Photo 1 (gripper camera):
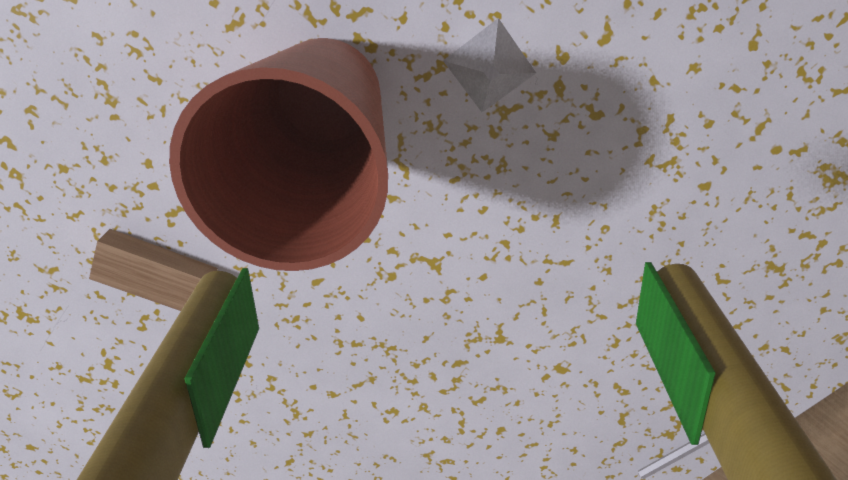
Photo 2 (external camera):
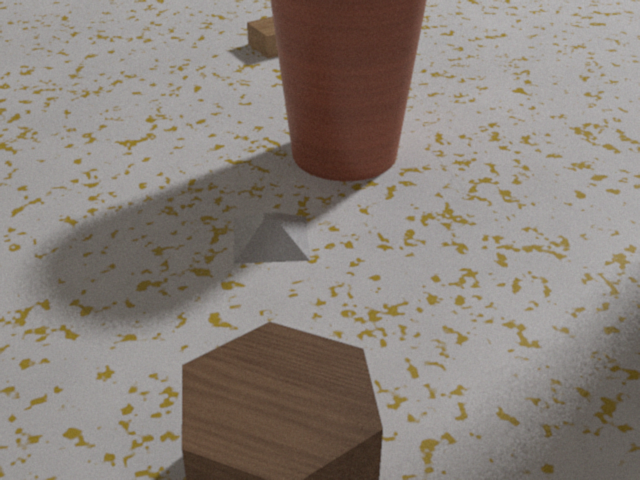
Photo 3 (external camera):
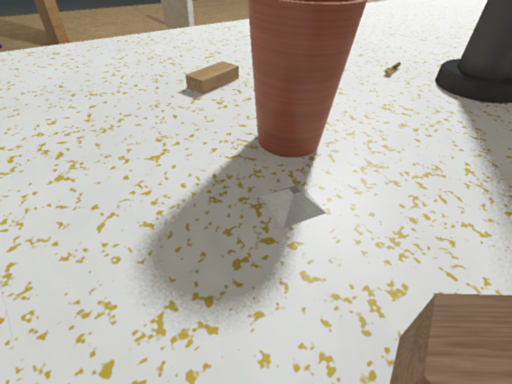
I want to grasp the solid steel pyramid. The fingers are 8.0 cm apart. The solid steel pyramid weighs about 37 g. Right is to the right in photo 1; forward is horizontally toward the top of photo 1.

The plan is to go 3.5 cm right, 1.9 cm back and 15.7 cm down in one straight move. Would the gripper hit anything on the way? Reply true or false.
true
